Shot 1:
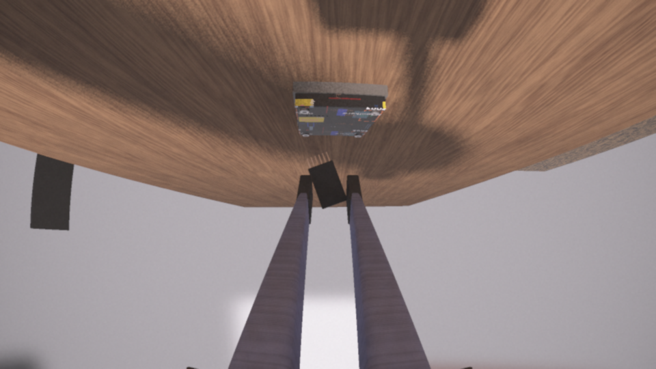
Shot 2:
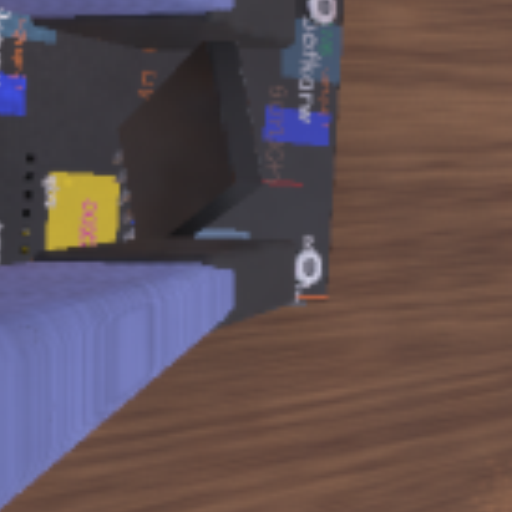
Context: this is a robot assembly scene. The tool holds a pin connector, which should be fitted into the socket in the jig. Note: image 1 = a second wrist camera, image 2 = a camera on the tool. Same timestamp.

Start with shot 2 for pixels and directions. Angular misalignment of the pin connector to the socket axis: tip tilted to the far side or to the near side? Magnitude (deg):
7° to the far side
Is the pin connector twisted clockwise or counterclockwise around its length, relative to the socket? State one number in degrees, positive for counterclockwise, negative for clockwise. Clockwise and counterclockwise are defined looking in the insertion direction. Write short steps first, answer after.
Across its tip, its midline runs from (114, 158) to (130, 262)
Matched to the socket, that would run from (117, 158) to (126, 262)
So it's rolled about 4° counterclockwise
Answer: 4
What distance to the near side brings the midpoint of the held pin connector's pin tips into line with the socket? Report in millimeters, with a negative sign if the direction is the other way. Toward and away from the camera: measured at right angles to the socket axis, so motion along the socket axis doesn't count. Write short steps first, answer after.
Shot 2: tip at (122, 209), socket at (27, 204)
Shot 1: tip at (316, 155), socket at (317, 115)
Let g be the gap along the axis, d the offset away from shot 2's camera, and s the offset downward in shot 2
s ≈ 0.0 mm
In shot 2 it looks 11.1 mm out along the axis: 0.4 g + 0.92 d = 11.1
In shot 1 it looks 24.8 mm out along the axis: 0.95 g + 0.31 d - 0.01 s = 24.8
Solving: g = 25.8 mm, d = 0.8 mm
Answer: 0.8
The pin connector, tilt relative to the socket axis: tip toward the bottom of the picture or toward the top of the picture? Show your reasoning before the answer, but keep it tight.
Tip at (122, 209)
30 mm back along its center line: (224, 119)
If it were straight, that would be at (256, 217)
The difference has a component of 96.0 px toward the top of the picture
At about 9.52 px/mm, that's 96.0 / 9.52 = 10.1 mm
Its back end leans asin(10.1 / 30) = 20° that way, so its tip points toward the bottom of the picture
Answer: Down
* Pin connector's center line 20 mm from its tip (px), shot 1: (327, 185)
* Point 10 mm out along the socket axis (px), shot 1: (317, 130)
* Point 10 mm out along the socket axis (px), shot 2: (59, 205)
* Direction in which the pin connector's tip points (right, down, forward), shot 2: [-0.55, 0.33, 0.77]
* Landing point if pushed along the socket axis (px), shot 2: (34, 204)
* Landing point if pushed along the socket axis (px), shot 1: (317, 116)
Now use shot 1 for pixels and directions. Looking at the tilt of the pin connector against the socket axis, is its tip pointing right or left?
Left
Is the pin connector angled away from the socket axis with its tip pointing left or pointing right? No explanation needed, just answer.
Left
